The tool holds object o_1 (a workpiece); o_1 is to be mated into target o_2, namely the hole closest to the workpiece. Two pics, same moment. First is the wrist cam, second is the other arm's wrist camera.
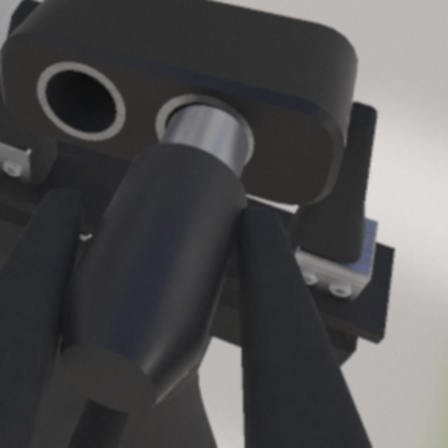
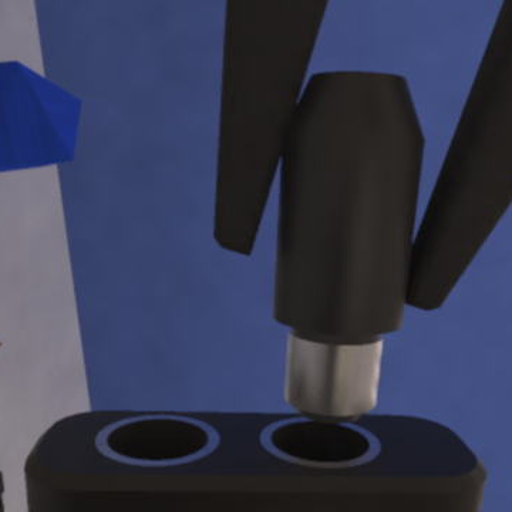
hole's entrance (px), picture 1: (203, 135)
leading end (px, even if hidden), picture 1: (211, 131)
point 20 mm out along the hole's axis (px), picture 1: (167, 220)
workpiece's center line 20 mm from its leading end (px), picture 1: (174, 220)
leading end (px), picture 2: (328, 411)
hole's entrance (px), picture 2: (319, 440)
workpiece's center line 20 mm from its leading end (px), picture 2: (340, 276)
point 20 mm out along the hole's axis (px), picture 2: (331, 303)
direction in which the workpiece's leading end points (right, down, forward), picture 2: [-0.04, 0.94, 0.33]
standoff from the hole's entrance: 3 mm
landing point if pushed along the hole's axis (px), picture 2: (327, 429)
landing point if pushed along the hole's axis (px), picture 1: (215, 120)
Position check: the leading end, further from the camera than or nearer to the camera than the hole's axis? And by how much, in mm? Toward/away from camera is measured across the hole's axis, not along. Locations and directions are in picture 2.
4 mm further
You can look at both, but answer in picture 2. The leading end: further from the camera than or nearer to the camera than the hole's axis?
further
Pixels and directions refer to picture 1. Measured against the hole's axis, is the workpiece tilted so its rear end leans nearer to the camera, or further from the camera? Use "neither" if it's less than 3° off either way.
neither
